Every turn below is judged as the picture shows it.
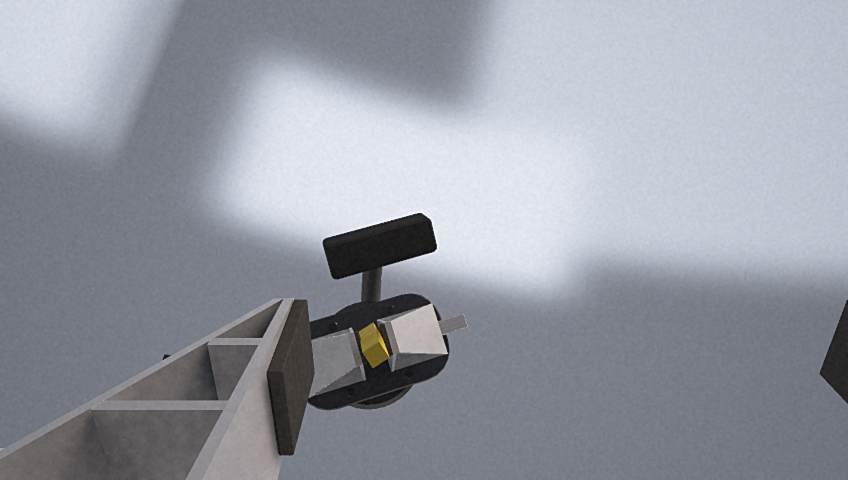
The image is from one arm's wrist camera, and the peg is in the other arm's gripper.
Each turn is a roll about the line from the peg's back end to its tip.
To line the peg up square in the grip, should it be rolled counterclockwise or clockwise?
Clockwise
